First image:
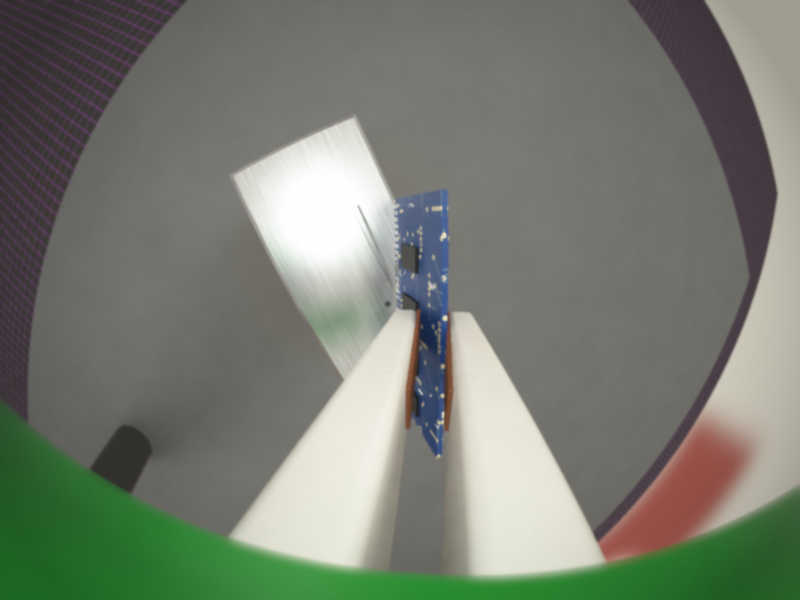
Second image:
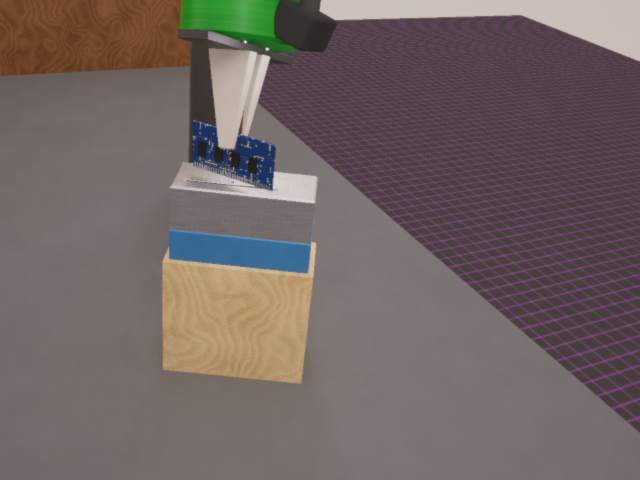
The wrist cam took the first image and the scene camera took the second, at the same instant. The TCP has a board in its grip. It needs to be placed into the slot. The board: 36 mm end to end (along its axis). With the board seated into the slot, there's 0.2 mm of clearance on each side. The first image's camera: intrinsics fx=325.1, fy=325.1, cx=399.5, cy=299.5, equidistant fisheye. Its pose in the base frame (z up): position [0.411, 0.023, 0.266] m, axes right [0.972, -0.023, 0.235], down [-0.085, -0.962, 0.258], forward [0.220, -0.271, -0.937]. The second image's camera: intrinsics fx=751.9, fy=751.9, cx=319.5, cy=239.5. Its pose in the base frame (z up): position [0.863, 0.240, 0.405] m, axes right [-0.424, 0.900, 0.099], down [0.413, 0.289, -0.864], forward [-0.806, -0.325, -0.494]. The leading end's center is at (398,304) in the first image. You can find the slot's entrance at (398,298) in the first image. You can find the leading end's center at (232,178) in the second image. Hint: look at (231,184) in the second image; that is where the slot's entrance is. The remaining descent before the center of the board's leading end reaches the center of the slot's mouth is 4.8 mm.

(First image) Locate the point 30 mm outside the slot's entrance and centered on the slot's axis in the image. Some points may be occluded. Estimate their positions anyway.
(426,328)
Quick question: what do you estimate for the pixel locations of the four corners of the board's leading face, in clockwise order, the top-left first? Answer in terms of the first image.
(393,203), (398,203), (402,390), (398,391)
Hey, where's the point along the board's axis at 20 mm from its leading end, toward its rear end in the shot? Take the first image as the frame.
(419,322)
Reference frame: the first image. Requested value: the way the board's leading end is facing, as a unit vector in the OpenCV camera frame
[-0.28, -0.24, 0.93]
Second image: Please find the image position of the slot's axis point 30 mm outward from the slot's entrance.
(233,146)
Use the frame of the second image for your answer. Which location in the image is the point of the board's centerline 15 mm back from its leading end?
(232,159)
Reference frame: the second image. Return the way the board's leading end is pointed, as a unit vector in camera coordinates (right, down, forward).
[-0.10, 0.84, 0.54]
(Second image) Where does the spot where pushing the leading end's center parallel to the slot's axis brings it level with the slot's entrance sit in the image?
(231,184)
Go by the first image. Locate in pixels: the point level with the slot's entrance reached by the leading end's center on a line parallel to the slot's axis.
(395,300)
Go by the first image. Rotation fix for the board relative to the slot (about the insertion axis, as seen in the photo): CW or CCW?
CCW
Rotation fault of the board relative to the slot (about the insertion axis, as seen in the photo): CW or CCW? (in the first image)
CW
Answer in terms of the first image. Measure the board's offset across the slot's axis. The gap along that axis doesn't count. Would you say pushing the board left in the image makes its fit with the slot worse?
Yes
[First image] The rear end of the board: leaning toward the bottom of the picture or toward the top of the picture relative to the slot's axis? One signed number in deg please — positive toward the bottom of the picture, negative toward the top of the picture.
-1
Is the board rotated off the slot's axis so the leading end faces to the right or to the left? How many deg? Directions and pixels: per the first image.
3 degrees left
